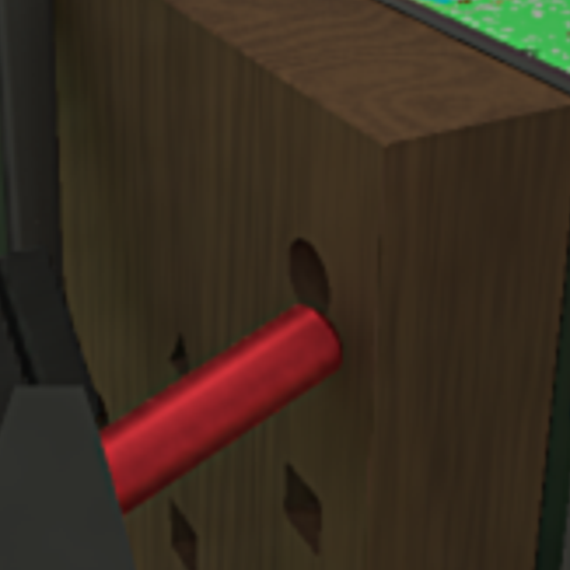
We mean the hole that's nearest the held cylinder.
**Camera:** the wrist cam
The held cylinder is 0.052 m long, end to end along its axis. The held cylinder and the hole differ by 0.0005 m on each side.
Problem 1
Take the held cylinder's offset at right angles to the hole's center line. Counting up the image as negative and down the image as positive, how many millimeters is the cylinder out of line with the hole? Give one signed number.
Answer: +6.6 mm
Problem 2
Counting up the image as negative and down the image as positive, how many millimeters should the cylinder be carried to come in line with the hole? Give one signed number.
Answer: -6.6 mm
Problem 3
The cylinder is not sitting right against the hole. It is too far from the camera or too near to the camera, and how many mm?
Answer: Too near to the camera, by 2.1 mm.
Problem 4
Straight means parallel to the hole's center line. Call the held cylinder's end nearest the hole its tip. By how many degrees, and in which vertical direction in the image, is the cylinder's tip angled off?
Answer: 16° up
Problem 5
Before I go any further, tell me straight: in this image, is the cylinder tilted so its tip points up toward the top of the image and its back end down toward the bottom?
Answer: Yes
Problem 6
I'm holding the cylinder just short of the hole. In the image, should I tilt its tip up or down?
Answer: Down
